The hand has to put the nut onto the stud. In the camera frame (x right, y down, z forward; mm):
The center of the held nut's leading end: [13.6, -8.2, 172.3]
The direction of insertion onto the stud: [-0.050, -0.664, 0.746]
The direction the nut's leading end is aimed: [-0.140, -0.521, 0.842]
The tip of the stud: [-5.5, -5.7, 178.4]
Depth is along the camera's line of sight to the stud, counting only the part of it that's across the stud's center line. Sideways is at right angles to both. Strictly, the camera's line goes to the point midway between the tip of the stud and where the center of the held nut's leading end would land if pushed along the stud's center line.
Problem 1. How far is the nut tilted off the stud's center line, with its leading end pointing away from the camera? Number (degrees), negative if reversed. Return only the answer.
9

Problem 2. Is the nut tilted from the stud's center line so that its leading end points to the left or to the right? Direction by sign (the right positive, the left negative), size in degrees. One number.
-6

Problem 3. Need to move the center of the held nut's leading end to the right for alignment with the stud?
No

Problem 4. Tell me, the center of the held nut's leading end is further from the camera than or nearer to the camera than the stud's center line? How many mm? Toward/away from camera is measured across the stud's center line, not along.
4.1 mm nearer
